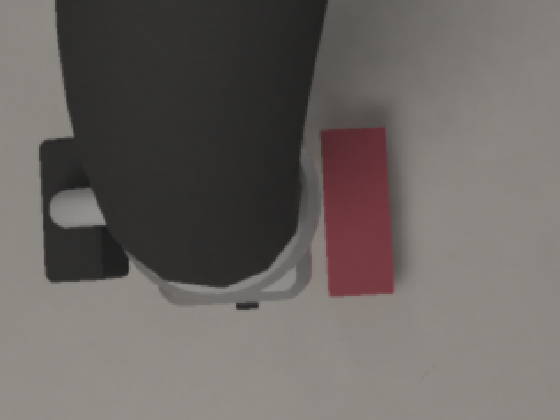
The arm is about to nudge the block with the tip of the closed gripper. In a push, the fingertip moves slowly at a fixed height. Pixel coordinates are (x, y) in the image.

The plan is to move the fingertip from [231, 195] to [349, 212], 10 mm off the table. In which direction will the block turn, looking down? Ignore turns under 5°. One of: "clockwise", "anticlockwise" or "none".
none
